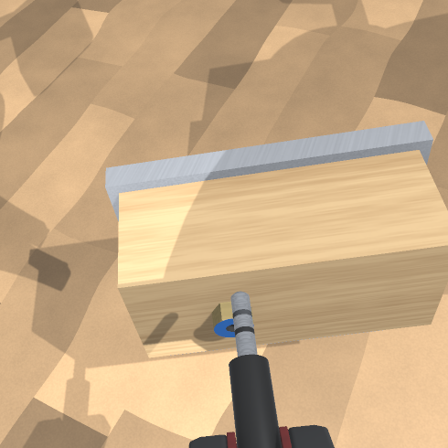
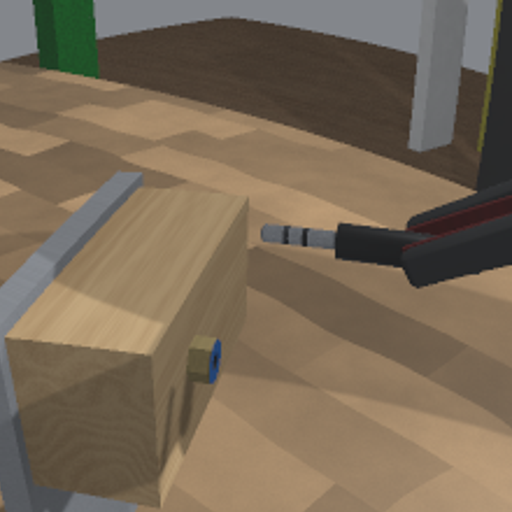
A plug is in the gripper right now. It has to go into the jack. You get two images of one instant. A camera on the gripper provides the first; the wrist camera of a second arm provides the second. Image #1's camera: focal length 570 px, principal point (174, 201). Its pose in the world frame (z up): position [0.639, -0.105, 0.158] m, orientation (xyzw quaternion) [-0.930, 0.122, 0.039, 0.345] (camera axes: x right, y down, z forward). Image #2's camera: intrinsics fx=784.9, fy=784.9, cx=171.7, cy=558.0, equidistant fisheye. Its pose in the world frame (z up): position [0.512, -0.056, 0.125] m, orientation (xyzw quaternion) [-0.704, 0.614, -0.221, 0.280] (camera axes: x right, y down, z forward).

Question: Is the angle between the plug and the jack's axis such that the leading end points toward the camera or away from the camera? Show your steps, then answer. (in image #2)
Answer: If it were straight, the plug would be seen about 80° from end-on
It's seen about 78° from end-on
Its back end leans 80 - 78 = 2° toward the camera, so its leading end points away from the camera
=> Away

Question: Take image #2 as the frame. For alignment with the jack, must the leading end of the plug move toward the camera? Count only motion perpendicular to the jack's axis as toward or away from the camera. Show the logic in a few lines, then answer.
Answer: Image #2: leading end at (262, 232), jack at (215, 361)
Image #1: leading end at (239, 294), jack at (233, 328)
Let g be the gap along the axis, d the offset away from image #2's camera, and s the offset downward in image #2
s ≈ -26.5 mm
In image #2 it looks 5.1 mm out along the axis: 0.98 g + 0.21 d + 0.02 s = 5.1
In image #1 it looks 1.9 mm across the axis (right is positive): 0.87 d - 0.49 s = 1.9
Solving: g = 8.5 mm, d = -12.7 mm
=> No

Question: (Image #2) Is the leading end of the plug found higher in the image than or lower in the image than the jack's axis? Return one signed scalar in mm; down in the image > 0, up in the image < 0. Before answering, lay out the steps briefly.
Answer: Leading end at (262, 232), jack at (215, 361)
Gap along the axis ≈ 8.4 mm
Pushed straight in, it lands at (218, 227)
Its miss has a component of 133.3 px up in the image
Scale that way ≈ 5.03 px/mm
Offset = 133.3 / 5.03 = 26.5 mm
=> -26.5

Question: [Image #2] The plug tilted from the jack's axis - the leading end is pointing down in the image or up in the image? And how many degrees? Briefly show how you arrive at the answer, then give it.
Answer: Leading end at (262, 232)
20 mm back along its center line: (370, 244)
If it were straight, that would be at (369, 248)
The difference has a component of 2.8 px up in the image
At about 5.37 px/mm, that's 2.8 / 5.37 = 0.5 mm
Its back end leans asin(0.5 / 20) = 1° that way, so its leading end points down in the image
=> Down, 1°
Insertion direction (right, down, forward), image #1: [-0.05, -0.76, 0.65]
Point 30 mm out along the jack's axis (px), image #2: (360, 385)
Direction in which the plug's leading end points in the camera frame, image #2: [-0.95, -0.18, 0.26]
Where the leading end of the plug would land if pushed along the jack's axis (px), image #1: (234, 258)
